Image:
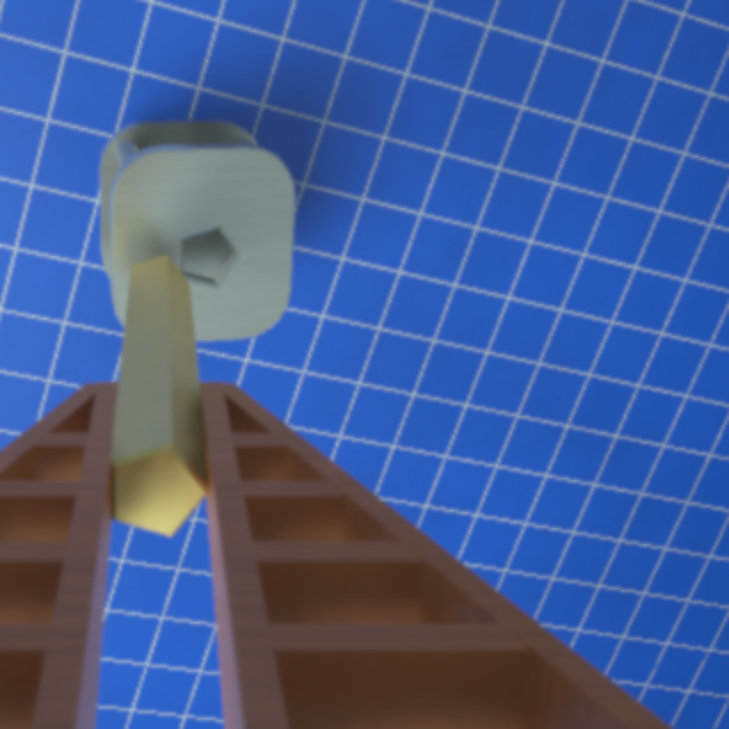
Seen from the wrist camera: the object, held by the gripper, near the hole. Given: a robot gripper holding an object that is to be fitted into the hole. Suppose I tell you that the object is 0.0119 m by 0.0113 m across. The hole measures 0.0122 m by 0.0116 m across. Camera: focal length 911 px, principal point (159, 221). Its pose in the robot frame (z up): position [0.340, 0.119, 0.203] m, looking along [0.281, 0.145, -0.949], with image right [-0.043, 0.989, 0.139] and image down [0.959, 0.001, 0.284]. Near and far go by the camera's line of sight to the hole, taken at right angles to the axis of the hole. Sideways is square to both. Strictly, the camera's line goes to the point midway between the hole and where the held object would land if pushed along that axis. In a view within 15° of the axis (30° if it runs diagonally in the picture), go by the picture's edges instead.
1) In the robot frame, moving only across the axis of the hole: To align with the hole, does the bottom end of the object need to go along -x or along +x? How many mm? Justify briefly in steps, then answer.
Move right ≈ 11.3 mm, along [-0.46, 0.89, 0.00]
Move farther from the camera ≈ 3.3 mm, along [0.89, 0.46, 0.00]
x: 11.3 × -0.46 + 3.3 × 0.89 = -2.3 mm
=> 2.3 mm -x
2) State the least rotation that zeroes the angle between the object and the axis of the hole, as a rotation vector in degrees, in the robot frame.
[-8, 2, 0]
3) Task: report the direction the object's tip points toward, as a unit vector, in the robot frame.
[0.04, 0.14, -0.99]
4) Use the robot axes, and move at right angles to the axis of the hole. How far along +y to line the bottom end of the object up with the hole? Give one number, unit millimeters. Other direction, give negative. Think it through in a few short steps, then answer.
Move right ≈ 11.3 mm, along [-0.46, 0.89, 0.00]
Move farther from the camera ≈ 3.3 mm, along [0.89, 0.46, 0.00]
y: 11.3 × 0.89 + 3.3 × 0.46 = 11.6 mm
=> 11.6
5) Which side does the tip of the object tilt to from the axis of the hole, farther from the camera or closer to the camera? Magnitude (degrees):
6° farther
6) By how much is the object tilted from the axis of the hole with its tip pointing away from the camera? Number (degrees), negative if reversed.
6
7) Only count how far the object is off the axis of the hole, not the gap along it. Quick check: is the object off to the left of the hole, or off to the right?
It's off to the left.
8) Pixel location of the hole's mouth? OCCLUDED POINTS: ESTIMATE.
(208, 258)
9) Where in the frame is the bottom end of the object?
(157, 283)
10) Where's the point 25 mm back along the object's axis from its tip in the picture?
(156, 330)
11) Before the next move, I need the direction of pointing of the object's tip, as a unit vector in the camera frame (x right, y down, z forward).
[0.00, -0.25, 0.97]
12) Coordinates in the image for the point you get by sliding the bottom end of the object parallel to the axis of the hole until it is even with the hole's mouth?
(151, 268)
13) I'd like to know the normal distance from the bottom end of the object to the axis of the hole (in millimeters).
11.7
